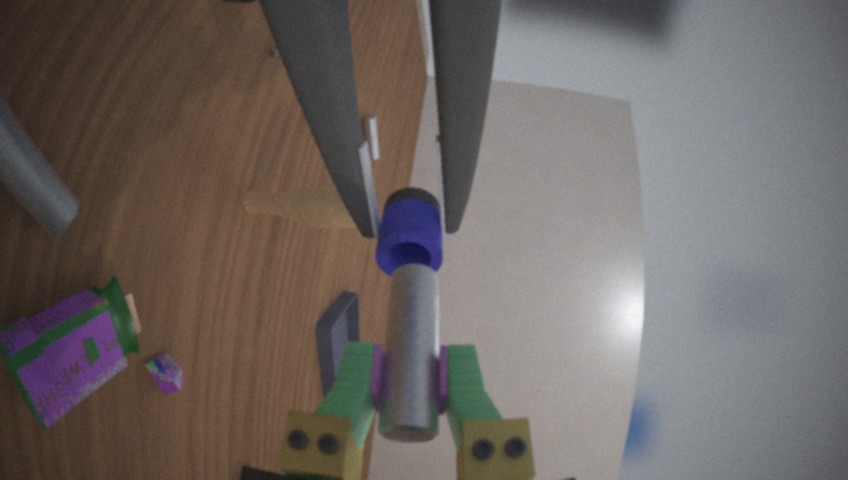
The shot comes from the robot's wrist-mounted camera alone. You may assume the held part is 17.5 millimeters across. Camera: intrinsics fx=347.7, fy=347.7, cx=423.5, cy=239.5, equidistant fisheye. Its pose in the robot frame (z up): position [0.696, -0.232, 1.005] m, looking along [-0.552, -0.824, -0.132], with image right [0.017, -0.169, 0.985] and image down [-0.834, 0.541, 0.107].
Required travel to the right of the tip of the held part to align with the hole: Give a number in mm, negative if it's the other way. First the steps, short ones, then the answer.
Tip at [414, 276], hole at [408, 258]
Gap along the axis ≈ 12.3 mm
Pushed straight in, it lands at [415, 254]
Its miss has a component of 6.8 px to the right
Scale that way ≈ 2.47 px/mm
Offset = 6.8 / 2.47 = 2.8 mm
Final answer: -2.8

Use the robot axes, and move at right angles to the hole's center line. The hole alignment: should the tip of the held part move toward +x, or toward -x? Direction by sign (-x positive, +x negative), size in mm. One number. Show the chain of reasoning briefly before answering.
Move to the right ≈ -2.7 mm, along [-0.05, -0.16, 0.99]
Move away from the viewer ≈ 2.6 mm, along [-0.99, -0.12, -0.07]
x: -2.7 × -0.05 + 2.6 × -0.99 = -2.4 mm
Final answer: 2.4

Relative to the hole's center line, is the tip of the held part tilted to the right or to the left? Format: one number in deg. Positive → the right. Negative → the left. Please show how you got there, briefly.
Tip at [414, 276]
50 mm back along its center line: [409, 405]
If it were straight, that would be at [408, 402]
The difference has a component of 0.7 px to the right
At about 3.44 px/mm, that's 0.7 / 3.44 = 0.2 mm
Its rear end leans asin(0.2 / 50) = 0° that way
Final answer: 0

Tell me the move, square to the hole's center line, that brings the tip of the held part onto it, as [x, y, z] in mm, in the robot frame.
[-2.5, 0.1, -2.9]

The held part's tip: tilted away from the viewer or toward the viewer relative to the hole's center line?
toward

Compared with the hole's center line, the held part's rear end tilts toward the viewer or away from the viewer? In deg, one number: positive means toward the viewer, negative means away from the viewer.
-3

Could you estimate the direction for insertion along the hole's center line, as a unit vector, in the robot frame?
[0.13, -0.98, -0.15]

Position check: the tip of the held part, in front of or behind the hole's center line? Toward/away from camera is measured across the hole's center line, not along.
in front

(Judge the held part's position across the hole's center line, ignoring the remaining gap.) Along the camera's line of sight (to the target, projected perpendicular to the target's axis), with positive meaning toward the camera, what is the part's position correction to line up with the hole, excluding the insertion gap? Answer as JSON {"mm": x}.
{"mm": -2.6}
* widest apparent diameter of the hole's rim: 45 px
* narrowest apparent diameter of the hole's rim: 32 px
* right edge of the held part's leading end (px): [434, 277]
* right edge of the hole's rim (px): [431, 260]
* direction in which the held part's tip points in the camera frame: [0.02, -0.69, 0.72]
